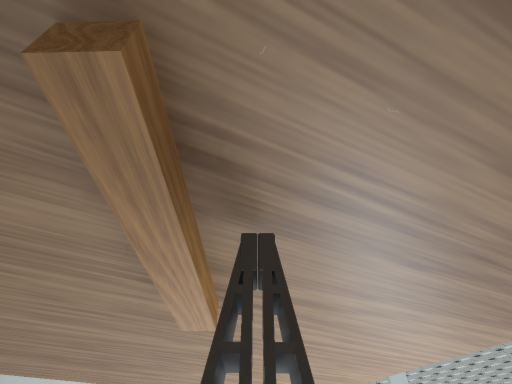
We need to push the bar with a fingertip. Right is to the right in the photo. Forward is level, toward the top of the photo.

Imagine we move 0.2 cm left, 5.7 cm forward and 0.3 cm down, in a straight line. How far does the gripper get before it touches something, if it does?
All the way
